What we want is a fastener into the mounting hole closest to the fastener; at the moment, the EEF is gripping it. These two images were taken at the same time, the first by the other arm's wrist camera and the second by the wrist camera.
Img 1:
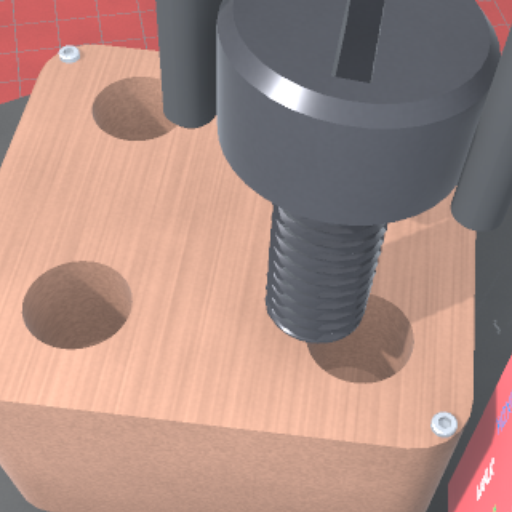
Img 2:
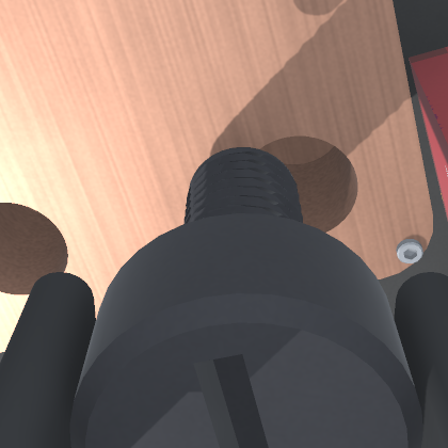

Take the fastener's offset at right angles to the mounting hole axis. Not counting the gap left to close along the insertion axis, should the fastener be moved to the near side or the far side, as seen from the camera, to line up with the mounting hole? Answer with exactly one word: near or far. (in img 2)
far

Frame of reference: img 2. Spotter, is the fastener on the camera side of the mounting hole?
Yes

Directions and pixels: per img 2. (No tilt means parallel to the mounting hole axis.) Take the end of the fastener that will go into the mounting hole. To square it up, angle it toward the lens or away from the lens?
Toward the lens

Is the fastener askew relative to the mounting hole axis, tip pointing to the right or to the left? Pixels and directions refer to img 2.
Left
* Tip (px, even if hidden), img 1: [315, 305]
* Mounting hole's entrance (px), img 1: [360, 336]
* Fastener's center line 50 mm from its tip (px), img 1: [351, 85]
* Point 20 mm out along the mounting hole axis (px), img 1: [370, 273]
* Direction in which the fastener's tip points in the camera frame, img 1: [-0.11, 0.52, 0.85]
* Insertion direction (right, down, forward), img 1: [-0.05, 0.48, 0.88]
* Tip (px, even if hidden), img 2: [242, 195]
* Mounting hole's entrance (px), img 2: [298, 189]
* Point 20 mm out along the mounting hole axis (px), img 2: [302, 252]
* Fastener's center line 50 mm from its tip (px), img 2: [245, 388]
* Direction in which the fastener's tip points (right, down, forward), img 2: [0.00, -0.39, 0.92]
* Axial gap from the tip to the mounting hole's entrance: 4.0 mm
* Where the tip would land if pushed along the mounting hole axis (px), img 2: [243, 184]
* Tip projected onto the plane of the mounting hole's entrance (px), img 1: [314, 317]
